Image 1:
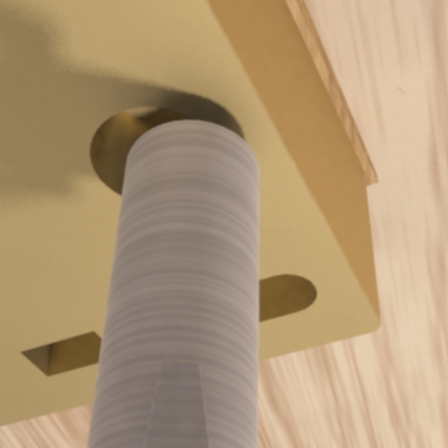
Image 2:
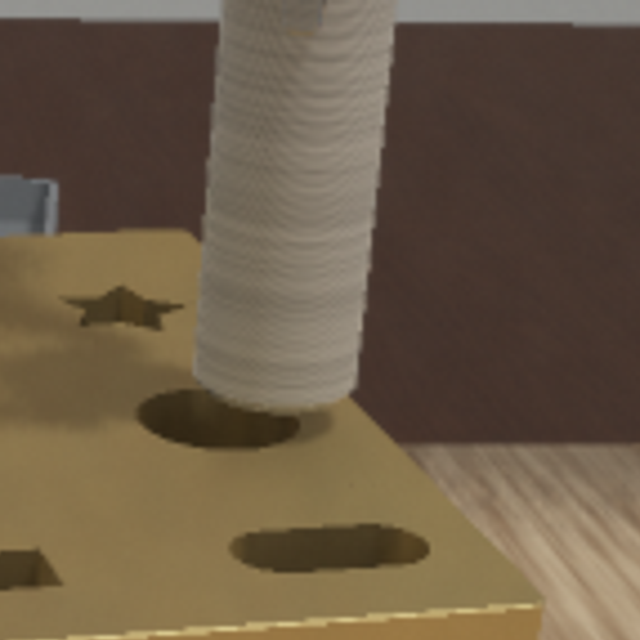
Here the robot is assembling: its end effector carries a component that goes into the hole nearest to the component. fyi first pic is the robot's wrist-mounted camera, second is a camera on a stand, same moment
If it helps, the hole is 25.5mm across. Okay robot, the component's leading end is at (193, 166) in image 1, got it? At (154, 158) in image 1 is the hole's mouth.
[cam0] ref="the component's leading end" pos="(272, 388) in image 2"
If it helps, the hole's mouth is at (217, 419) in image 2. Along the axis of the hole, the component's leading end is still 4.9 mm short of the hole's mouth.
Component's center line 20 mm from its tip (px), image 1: (187, 243)
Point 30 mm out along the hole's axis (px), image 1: (143, 275)
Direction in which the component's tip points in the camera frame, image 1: [0.02, -0.80, 0.60]
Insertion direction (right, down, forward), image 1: [0.02, -0.80, 0.59]
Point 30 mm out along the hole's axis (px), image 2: (235, 228)
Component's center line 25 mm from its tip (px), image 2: (287, 228)
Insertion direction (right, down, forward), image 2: [-0.05, 0.84, 0.55]
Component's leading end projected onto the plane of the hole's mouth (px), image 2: (269, 418)
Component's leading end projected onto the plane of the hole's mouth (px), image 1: (194, 148)

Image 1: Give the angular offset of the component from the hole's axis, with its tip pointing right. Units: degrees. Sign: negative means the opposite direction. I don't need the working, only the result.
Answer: 0

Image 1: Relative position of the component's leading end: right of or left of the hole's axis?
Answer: Right

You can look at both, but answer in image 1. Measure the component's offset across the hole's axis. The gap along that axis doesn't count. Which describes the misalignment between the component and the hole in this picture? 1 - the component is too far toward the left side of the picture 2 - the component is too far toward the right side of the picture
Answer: 2

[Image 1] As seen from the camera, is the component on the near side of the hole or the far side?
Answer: near

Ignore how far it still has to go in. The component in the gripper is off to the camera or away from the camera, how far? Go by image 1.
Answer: To the camera, 3.6 mm.
